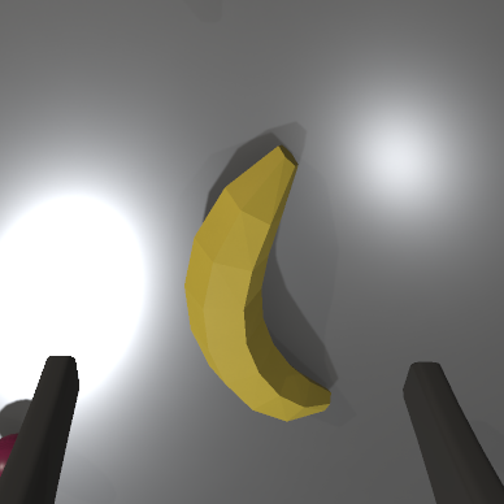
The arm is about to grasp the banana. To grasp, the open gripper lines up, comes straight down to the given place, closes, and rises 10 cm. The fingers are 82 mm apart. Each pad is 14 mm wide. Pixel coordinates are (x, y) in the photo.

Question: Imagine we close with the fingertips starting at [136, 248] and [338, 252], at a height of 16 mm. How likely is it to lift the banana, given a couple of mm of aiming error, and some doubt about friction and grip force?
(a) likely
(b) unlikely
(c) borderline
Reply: c
